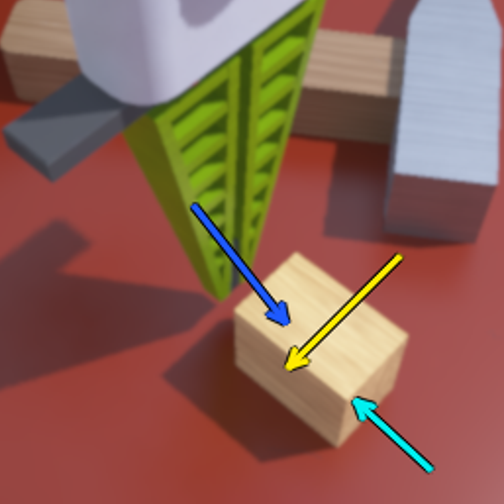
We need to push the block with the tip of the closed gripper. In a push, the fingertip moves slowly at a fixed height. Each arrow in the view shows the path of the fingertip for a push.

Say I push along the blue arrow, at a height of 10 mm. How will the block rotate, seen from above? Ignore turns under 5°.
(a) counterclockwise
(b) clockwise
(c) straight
c
